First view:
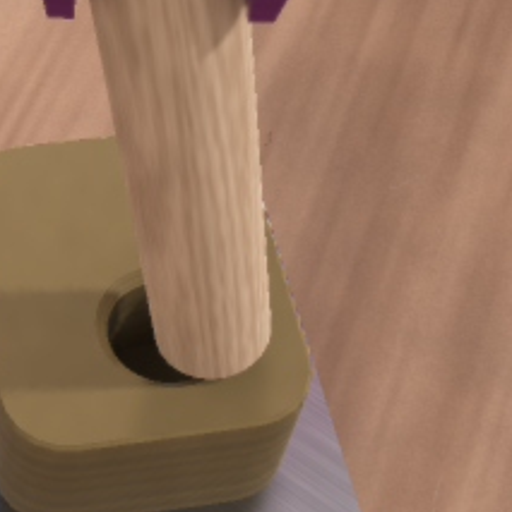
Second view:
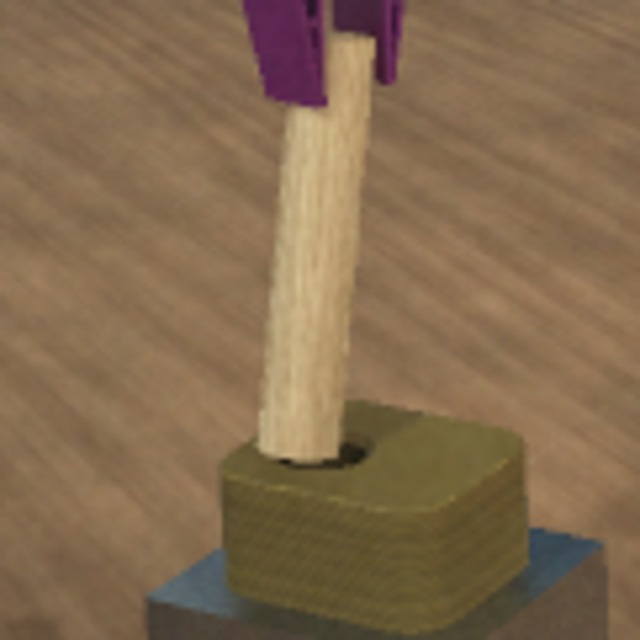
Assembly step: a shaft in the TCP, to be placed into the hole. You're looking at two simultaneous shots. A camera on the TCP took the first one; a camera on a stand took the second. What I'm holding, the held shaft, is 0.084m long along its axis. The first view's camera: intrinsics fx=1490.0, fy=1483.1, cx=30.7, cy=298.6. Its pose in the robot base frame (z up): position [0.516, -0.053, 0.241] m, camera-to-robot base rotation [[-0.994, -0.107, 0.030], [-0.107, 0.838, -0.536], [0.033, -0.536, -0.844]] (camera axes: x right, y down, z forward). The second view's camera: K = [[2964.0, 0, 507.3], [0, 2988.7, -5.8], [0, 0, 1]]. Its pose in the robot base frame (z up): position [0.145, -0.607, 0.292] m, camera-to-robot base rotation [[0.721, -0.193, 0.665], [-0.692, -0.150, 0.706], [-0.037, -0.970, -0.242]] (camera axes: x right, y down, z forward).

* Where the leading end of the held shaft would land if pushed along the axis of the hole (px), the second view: (298, 458)
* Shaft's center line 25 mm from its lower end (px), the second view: (308, 327)
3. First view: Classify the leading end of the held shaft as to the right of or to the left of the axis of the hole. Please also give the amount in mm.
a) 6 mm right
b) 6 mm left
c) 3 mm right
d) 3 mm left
a
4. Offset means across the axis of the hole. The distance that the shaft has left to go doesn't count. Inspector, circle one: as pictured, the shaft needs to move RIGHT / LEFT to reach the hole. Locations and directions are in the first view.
Left
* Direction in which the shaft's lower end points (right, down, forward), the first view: [0.17, 0.53, 0.83]
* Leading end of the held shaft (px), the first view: (212, 328)
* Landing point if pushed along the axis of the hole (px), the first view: (210, 335)
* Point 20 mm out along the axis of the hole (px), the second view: (320, 357)
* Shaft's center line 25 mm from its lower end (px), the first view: (199, 230)
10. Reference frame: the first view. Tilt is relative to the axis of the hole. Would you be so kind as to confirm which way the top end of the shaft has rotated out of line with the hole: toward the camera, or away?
Toward
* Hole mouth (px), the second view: (325, 450)
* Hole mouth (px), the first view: (166, 325)
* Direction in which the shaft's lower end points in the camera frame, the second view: [-0.09, 0.99, 0.09]
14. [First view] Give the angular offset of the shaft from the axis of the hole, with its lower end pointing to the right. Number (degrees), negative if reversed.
11.2
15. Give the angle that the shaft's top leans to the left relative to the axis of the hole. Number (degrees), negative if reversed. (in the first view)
11.2
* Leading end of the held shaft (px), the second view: (298, 449)
